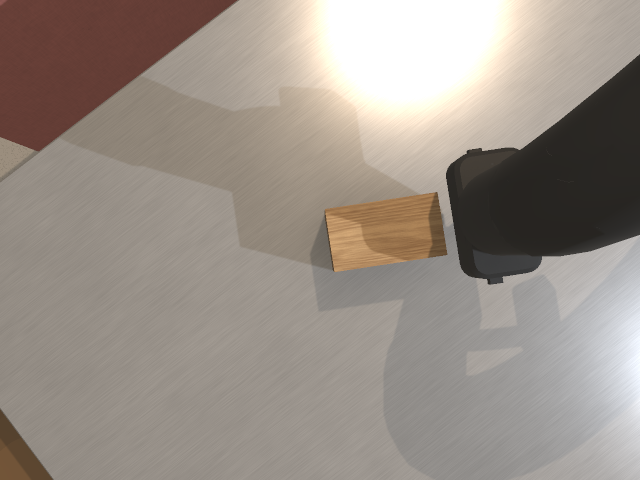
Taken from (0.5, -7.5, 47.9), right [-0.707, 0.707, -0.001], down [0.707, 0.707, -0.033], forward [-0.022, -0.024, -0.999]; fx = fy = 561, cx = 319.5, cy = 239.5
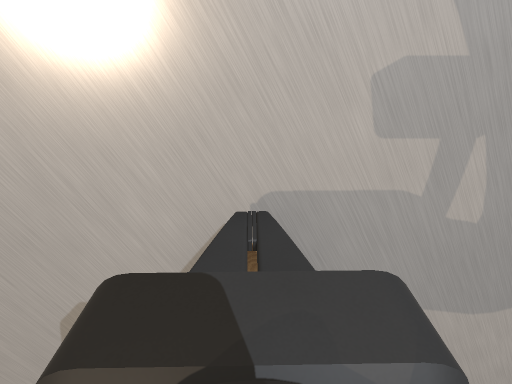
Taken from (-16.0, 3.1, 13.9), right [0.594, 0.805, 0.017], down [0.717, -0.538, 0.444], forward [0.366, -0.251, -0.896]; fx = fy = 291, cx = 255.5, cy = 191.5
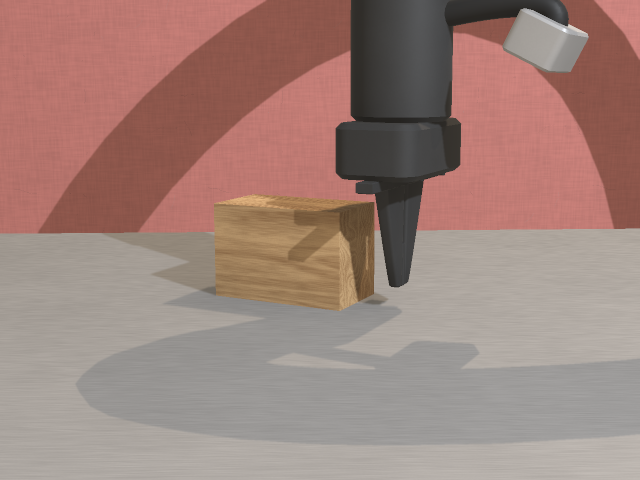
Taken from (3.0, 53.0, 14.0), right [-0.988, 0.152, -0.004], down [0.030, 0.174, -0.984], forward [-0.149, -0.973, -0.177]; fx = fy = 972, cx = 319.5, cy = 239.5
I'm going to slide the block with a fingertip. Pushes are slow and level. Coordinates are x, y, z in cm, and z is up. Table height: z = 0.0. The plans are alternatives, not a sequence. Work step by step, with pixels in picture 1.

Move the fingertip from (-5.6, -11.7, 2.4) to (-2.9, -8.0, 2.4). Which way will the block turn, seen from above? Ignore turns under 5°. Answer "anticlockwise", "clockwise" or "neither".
Center of mass: (381, 233)
Path: (337, 168) to (346, 224)
Looking along the push, its line passes 2.7 cm right of the center of mass.
Pushing on the right turns it counterclockwise.
Answer: anticlockwise

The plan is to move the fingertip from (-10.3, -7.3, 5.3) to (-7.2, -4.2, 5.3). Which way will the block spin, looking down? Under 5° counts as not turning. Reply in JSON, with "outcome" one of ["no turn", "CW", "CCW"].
Center of mass: (381, 233)
Path: (423, 160) to (422, 217)
Looking along the push, its line passes 2.8 cm left of the center of mass.
Pushing on the left turns it clockwise.
Answer: {"outcome": "CW"}

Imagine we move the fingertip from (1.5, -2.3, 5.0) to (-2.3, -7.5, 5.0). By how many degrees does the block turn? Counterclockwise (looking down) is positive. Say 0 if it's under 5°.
Center of mass: (381, 233)
Path: (359, 315) to (346, 232)
Looking along the push, its line passes 2.9 cm left of the center of mass.
Pushing on the left turns it clockwise.
Answer: -36

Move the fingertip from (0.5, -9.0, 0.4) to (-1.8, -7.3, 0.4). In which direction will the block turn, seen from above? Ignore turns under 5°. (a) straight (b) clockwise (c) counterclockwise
Center of mass: (381, 233)
Path: (308, 245) to (341, 240)
The line of the push goes through the center of mass.
That leaves almost no lever to turn it.
Answer: a
